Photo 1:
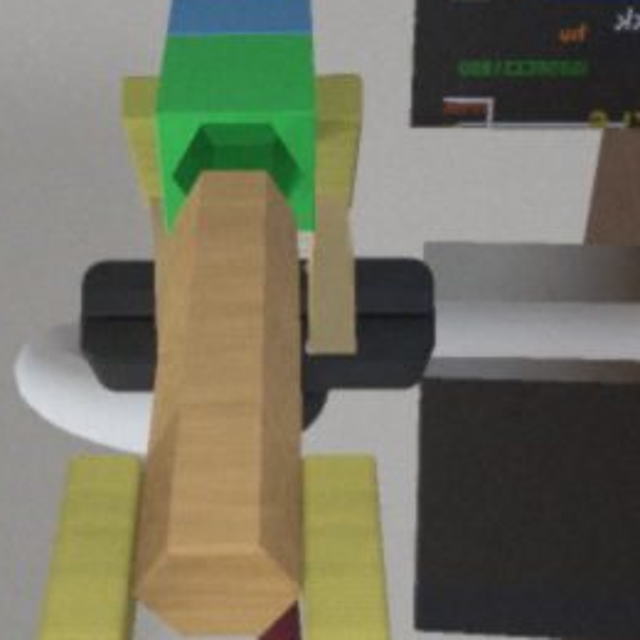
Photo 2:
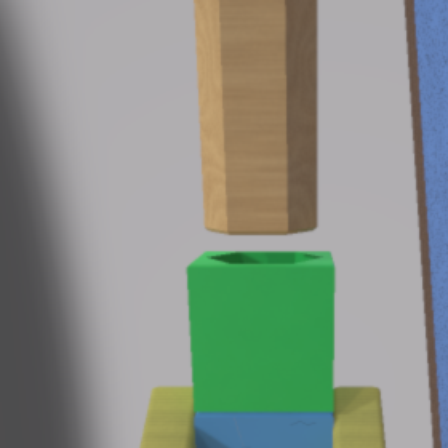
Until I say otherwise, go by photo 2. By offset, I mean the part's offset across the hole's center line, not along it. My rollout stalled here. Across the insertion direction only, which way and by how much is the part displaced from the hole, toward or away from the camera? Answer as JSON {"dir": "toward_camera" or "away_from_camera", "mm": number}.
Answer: {"dir": "toward_camera", "mm": 4.6}
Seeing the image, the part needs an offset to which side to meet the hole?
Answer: The right
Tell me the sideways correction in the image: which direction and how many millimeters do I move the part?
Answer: Right, 0.6 mm
